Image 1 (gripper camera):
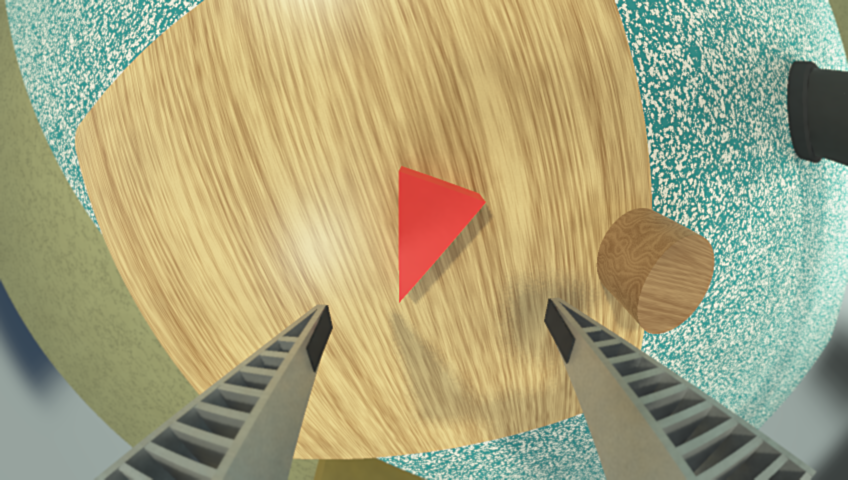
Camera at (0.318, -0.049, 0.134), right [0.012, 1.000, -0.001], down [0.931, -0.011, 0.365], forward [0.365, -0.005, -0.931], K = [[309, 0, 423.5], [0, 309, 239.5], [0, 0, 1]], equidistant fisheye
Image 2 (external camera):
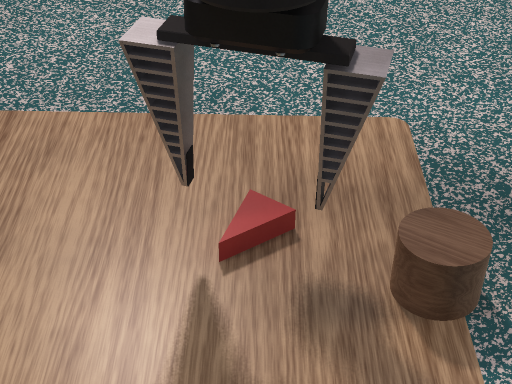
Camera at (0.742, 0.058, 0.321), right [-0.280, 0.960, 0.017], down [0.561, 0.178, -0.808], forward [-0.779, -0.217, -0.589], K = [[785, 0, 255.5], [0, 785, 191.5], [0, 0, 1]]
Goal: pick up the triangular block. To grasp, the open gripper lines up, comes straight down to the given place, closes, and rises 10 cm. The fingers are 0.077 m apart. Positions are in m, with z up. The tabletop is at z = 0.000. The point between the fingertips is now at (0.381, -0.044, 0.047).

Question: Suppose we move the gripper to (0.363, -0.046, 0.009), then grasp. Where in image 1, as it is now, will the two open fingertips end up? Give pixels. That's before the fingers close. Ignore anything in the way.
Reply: (344, 233) and (519, 229)

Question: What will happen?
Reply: It's held firmly, and lifts cleanly.

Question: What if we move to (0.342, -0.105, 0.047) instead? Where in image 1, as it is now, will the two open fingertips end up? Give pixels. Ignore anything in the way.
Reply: (175, 217) and (366, 203)

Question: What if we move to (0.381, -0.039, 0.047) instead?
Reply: (345, 316) and (559, 309)

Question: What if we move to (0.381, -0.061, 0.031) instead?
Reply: (302, 293) and (492, 290)

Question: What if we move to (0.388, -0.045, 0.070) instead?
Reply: (314, 375) and (560, 368)

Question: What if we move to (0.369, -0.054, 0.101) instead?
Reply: (220, 408) and (592, 412)

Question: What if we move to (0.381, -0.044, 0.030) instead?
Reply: (341, 292) and (532, 287)

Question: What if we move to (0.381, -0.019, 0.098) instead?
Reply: (386, 450) and (678, 402)
